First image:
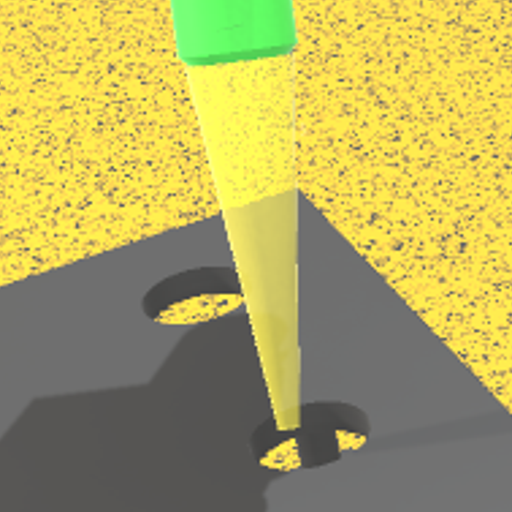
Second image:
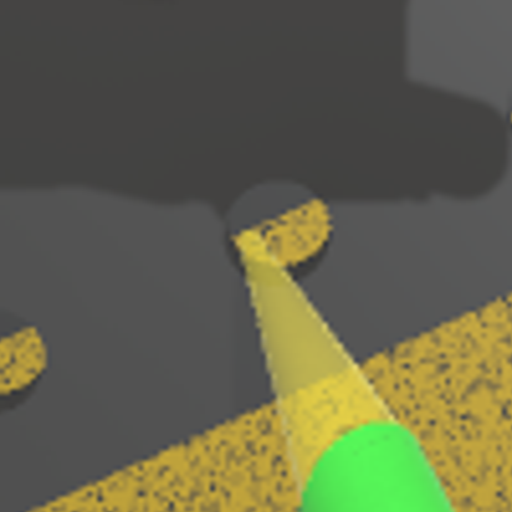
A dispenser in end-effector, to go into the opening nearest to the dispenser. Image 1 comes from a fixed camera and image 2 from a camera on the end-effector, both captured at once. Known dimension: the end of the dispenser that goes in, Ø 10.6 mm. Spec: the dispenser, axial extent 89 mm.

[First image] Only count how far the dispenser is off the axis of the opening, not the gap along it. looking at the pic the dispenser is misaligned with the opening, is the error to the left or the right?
to the left
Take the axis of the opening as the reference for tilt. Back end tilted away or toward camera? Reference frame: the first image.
away
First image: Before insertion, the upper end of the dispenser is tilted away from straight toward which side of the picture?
Right
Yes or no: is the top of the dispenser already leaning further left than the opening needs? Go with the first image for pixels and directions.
no
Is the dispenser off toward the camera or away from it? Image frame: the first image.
toward
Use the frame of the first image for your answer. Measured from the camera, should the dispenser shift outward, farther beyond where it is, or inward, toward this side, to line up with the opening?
Outward
